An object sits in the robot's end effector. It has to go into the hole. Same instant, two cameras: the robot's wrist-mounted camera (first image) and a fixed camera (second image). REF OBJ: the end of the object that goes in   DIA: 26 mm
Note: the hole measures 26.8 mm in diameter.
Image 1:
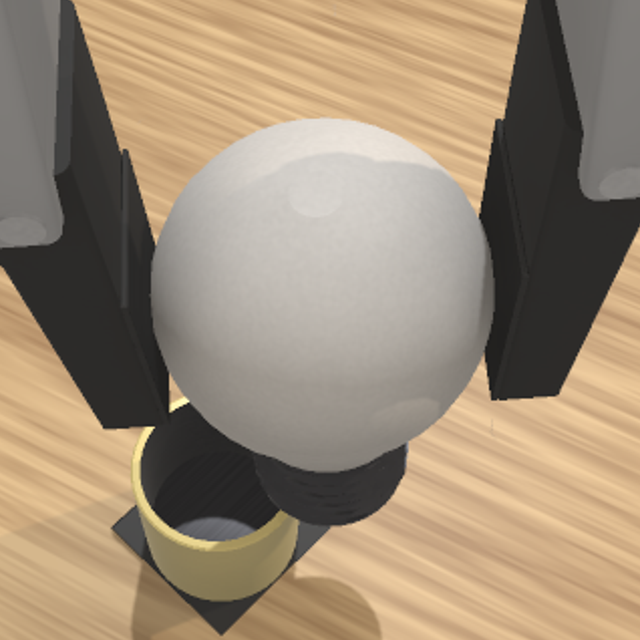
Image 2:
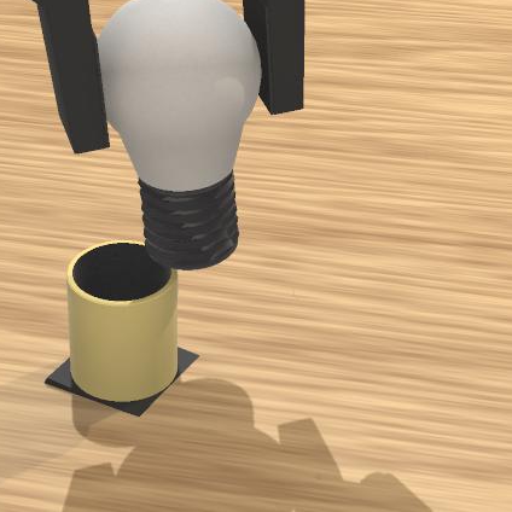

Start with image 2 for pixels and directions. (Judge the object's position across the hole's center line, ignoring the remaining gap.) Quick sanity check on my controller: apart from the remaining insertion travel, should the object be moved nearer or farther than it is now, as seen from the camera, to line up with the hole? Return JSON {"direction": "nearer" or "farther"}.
{"direction": "nearer"}
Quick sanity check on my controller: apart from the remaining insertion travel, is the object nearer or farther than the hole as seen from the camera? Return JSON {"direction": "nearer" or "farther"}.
{"direction": "farther"}
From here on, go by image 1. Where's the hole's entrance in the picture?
(217, 467)
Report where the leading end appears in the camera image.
(330, 457)
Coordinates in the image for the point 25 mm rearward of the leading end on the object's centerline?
(326, 393)
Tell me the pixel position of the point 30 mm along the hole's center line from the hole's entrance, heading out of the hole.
(210, 394)
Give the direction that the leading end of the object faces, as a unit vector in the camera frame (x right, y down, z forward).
[0.06, 0.42, 0.90]
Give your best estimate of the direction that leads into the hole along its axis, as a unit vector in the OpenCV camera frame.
[-0.02, 0.41, 0.91]
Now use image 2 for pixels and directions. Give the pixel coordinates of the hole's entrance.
(122, 271)
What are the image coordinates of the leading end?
(192, 244)
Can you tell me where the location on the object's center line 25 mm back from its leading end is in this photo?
(185, 167)
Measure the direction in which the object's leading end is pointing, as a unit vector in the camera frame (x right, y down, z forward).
[0.03, 0.83, 0.55]
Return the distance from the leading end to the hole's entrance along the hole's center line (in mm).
6.6
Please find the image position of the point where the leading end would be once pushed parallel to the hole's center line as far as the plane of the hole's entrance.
(192, 264)
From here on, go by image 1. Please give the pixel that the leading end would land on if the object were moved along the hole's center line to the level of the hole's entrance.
(328, 471)
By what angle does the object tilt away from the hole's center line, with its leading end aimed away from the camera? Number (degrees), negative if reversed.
-1
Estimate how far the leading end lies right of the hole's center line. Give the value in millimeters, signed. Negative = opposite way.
+19.2
